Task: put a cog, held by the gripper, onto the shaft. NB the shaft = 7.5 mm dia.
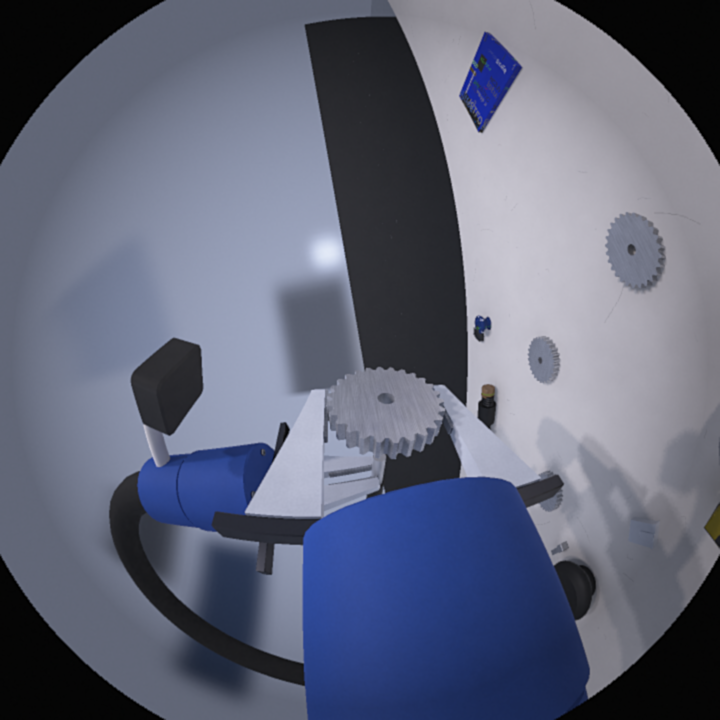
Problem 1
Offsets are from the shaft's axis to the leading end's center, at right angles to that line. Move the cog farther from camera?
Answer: Yes

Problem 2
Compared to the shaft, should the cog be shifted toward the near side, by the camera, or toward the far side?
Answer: Toward the far side, 6.2 mm.

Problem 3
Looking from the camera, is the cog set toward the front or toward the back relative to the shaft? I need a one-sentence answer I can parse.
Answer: It is set toward the front.
